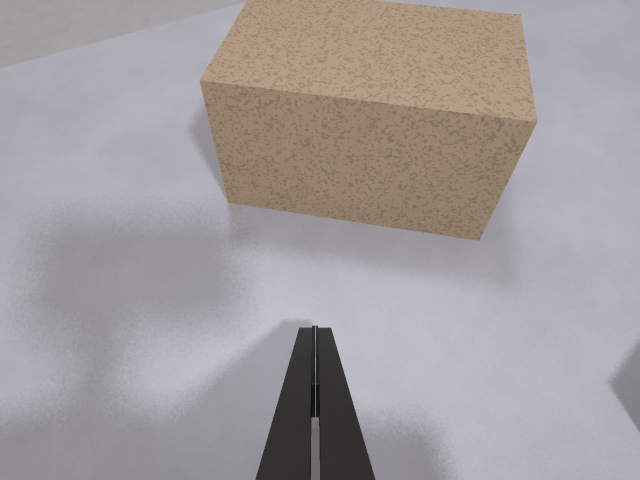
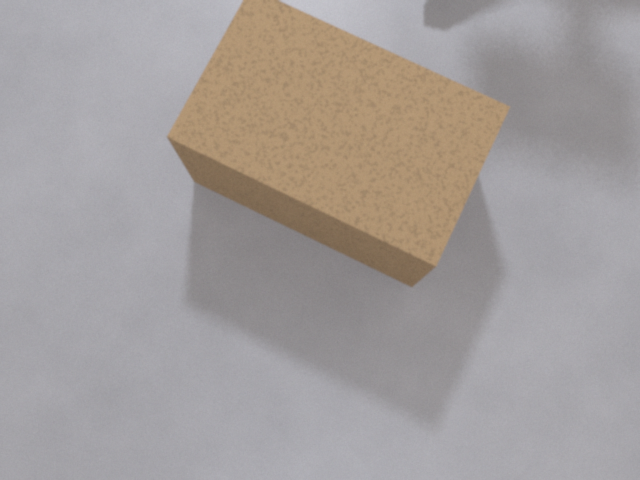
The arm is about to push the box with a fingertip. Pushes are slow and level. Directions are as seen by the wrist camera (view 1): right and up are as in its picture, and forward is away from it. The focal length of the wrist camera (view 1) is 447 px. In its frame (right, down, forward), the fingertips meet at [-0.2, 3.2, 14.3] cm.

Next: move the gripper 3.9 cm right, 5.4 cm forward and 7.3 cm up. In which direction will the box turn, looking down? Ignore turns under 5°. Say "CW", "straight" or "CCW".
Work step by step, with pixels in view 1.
The push goes from [315, 338] to [405, 147].
In view 1, it goes mostly up.
The center of mass is at [366, 114]. Projected to the push's height, it's at [363, 141].
The push's line passes right of the center of mass.
Pushing up, right of the center of mass, turns it counterclockwise.
Answer: CCW

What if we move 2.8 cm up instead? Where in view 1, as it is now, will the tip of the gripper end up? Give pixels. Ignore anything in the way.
[315, 251]
